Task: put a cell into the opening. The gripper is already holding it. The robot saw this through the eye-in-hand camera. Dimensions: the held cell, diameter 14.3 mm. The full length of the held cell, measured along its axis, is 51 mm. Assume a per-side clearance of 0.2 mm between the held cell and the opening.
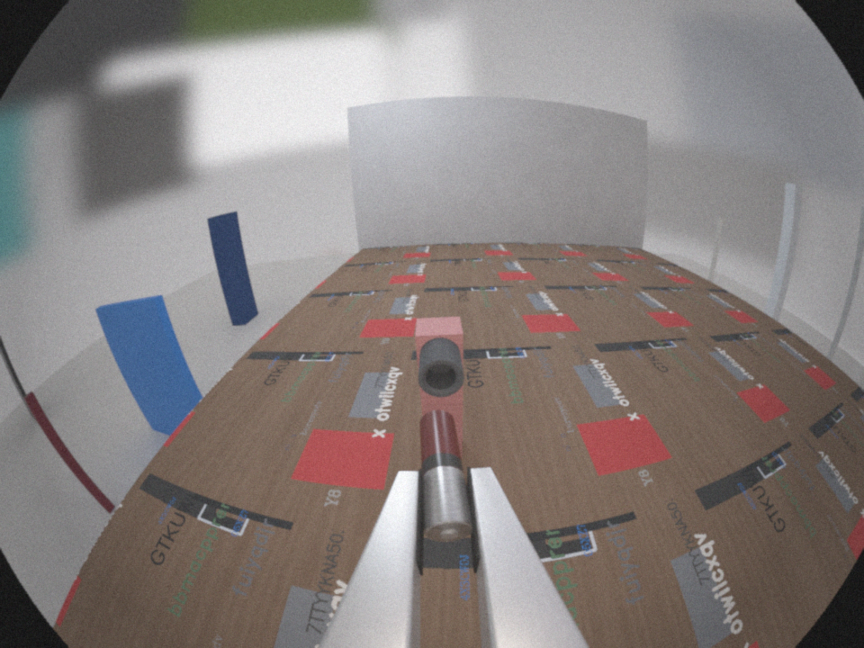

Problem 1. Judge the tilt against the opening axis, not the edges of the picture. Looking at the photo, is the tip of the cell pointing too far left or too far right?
It's pointing too far left.
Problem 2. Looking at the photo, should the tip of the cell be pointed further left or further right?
It should be pointed further right.
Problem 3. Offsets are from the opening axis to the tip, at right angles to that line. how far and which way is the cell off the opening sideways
2.4 mm left
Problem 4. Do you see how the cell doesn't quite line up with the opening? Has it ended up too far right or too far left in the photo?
It's ended up too far left.
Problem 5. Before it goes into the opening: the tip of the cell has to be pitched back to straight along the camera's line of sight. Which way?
Toward the lens
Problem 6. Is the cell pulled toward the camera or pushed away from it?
pushed
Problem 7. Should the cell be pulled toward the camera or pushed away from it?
pulled
